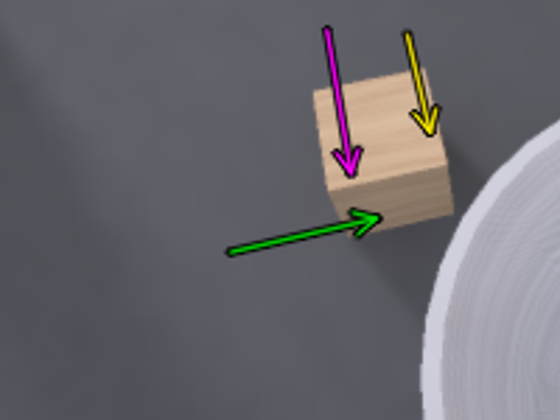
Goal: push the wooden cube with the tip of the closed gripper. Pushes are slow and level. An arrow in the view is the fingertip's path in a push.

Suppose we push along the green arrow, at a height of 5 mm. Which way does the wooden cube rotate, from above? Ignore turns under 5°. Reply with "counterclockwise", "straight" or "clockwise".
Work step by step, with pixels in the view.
The push goes from (230, 252) to (376, 218).
In the view, it goes mostly right.
The center of mass is at (385, 154). Projected to the push's height, it's at (390, 171).
The push's line passes below the center of mass.
Pushing right, below the center of mass, turns it counterclockwise.
Answer: counterclockwise
